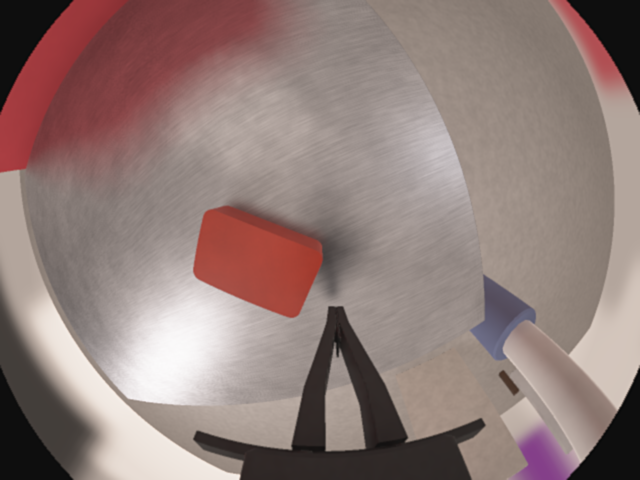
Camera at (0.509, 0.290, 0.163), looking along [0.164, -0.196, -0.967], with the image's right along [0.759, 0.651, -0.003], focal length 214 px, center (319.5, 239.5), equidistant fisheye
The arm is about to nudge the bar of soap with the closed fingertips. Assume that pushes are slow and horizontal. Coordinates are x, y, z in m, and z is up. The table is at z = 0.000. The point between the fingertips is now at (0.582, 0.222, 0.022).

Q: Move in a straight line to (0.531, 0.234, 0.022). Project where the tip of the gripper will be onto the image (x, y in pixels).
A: (293, 267)

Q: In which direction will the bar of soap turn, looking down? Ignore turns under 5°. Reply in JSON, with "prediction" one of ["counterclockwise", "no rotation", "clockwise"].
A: {"prediction": "counterclockwise"}
